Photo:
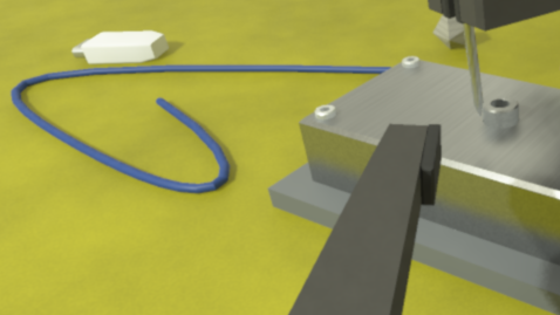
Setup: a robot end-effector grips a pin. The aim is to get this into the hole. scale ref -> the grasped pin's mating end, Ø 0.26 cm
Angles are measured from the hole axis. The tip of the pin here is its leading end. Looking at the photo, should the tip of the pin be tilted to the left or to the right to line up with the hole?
To the left.

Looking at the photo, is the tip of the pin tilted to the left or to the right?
To the right.

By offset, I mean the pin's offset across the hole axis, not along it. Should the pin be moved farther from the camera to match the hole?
Yes

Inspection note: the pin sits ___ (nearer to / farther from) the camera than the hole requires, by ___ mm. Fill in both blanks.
Nearer to, 9.5 mm

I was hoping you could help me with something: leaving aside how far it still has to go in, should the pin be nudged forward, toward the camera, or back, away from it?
back

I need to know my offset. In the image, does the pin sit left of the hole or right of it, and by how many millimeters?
Left of it, 5.4 mm
